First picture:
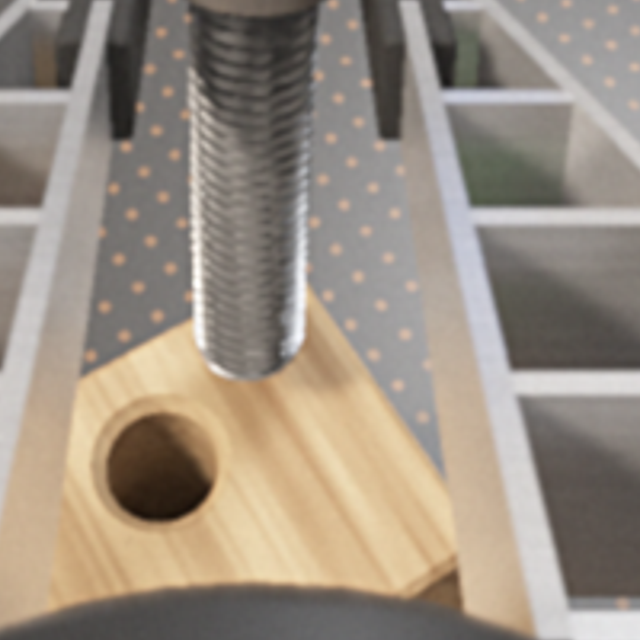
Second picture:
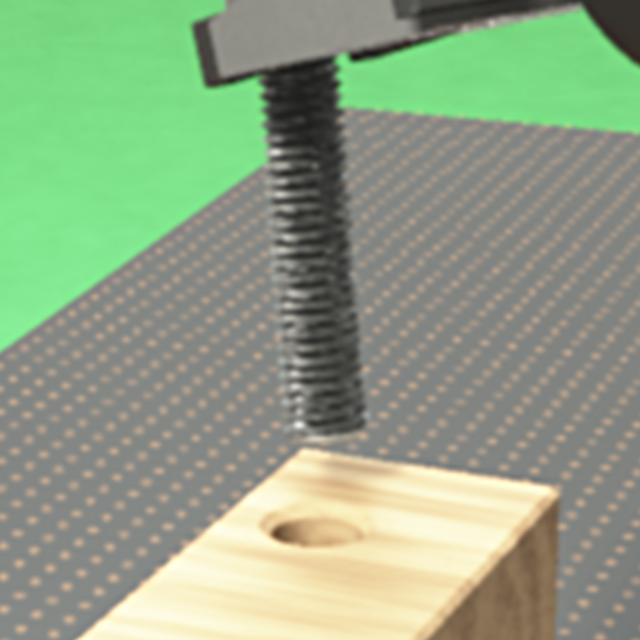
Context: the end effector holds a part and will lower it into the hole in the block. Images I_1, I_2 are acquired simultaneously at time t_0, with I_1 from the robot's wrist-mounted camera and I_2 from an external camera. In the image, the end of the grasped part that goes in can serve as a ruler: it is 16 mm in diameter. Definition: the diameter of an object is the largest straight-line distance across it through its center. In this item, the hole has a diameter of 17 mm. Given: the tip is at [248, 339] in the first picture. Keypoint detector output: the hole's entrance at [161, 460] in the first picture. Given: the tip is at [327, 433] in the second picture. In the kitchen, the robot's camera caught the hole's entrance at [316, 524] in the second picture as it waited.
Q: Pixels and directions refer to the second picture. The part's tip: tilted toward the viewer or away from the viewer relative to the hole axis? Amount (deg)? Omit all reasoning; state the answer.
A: 8 deg toward

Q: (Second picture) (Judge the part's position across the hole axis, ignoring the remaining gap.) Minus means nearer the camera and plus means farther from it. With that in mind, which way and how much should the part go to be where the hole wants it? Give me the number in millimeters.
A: -19 mm

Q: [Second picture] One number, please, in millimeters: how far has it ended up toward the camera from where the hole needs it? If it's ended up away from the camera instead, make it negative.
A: -19 mm

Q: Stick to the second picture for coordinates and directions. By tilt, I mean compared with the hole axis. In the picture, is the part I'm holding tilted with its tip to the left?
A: No

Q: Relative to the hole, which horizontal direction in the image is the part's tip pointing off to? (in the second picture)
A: Right
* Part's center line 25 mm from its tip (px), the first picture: [250, 230]
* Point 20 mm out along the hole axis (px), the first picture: [154, 402]
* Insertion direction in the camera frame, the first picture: [0.00, 0.66, 0.75]
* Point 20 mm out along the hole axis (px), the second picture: [316, 420]
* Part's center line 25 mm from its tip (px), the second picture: [317, 300]
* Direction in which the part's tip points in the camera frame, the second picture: [0.09, 0.97, 0.24]
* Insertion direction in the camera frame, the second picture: [0.01, 0.93, 0.36]
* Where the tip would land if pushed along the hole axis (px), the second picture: [327, 484]
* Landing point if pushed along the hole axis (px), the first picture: [248, 370]

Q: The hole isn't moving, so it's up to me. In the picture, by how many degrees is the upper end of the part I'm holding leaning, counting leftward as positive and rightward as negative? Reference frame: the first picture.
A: -2°

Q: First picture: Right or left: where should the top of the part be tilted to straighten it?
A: left
